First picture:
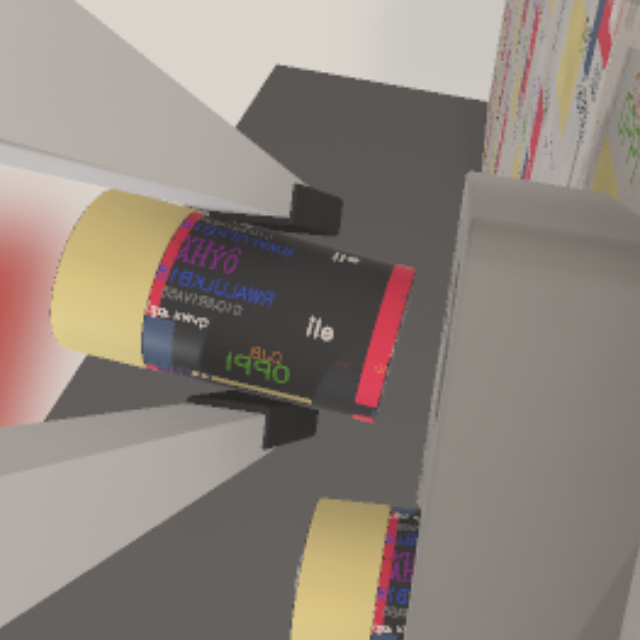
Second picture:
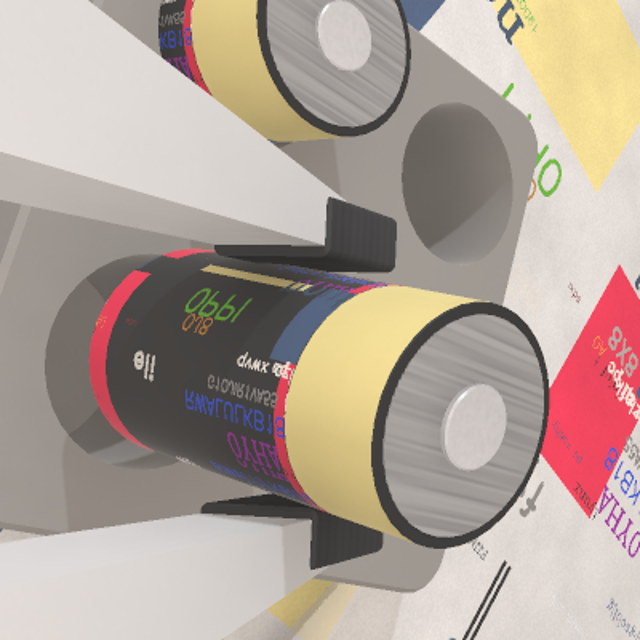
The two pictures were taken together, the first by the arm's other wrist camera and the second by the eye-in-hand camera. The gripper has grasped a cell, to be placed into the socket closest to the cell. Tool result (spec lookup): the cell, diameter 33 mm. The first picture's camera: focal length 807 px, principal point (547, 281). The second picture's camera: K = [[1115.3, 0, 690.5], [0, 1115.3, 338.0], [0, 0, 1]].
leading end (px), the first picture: (396, 345)
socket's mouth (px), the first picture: (447, 341)
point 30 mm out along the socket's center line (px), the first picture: (302, 322)
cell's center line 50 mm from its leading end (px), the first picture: (150, 282)
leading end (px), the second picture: (189, 351)
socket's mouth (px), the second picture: (153, 361)
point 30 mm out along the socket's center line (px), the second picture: (275, 371)
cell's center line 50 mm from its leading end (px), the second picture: (411, 410)
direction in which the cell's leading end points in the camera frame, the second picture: [-0.84, -0.16, 0.52]
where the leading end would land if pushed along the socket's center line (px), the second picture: (150, 348)
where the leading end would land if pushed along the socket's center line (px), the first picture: (445, 352)

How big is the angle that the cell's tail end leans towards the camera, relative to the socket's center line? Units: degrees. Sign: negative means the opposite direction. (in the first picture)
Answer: 1.2

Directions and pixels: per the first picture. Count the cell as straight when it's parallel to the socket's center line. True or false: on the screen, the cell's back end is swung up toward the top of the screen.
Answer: True

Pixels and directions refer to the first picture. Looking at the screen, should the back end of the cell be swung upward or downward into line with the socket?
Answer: downward

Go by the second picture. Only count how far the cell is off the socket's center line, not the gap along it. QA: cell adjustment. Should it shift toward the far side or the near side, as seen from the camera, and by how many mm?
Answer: Far side, 1 mm

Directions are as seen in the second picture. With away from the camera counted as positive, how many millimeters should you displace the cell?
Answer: 1 mm
